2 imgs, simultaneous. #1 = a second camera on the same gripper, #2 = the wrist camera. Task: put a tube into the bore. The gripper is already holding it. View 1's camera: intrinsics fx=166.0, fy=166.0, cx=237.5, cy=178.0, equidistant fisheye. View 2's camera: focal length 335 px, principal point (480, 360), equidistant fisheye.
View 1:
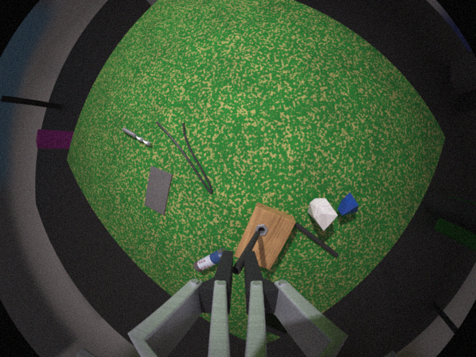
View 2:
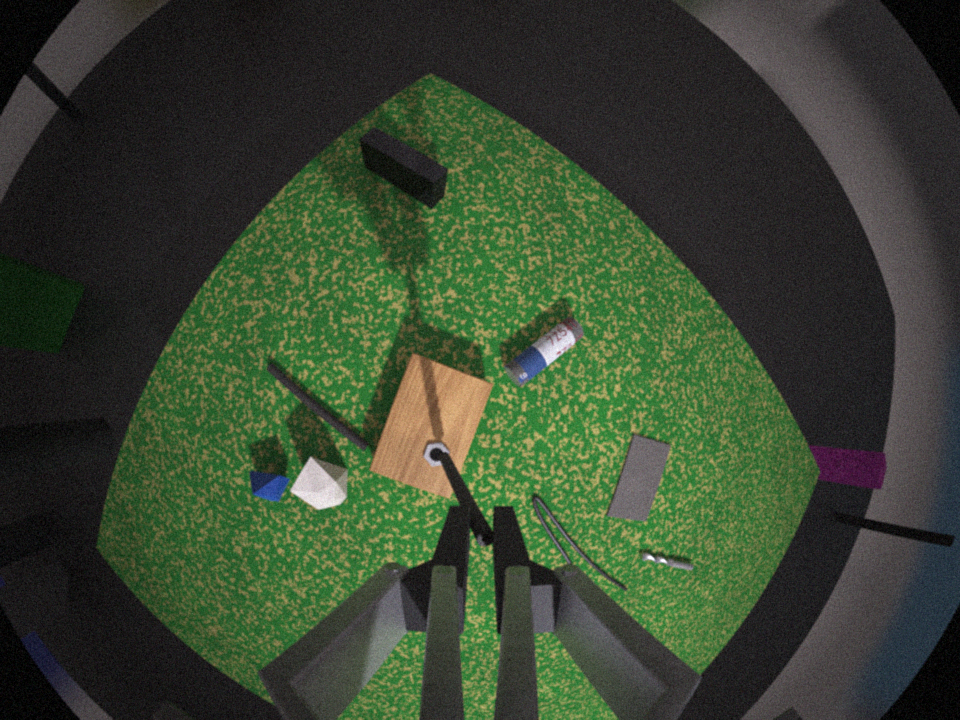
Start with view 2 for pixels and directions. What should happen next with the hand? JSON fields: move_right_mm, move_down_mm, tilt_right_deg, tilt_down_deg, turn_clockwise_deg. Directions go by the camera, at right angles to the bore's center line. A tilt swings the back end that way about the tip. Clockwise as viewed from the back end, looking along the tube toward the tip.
{"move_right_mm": -4.9, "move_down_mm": 0.4, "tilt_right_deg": -5, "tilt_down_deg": -6, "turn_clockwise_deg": 0}
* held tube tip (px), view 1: (257, 233)
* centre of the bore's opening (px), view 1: (261, 230)
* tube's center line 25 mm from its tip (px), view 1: (254, 239)
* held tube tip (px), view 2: (444, 457)
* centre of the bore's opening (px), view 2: (436, 454)
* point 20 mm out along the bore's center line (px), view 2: (437, 460)
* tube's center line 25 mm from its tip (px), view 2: (450, 470)
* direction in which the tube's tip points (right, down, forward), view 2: [-0.25, -0.04, 0.97]
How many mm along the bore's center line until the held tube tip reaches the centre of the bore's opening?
Unclear at this size: about 0 to 17 mm. A closer look would help.
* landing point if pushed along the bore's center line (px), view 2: (443, 454)
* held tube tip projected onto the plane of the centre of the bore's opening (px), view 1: (258, 230)
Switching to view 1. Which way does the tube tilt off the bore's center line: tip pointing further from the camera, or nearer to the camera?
further
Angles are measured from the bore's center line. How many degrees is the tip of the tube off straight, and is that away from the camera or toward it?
6°, away from the camera
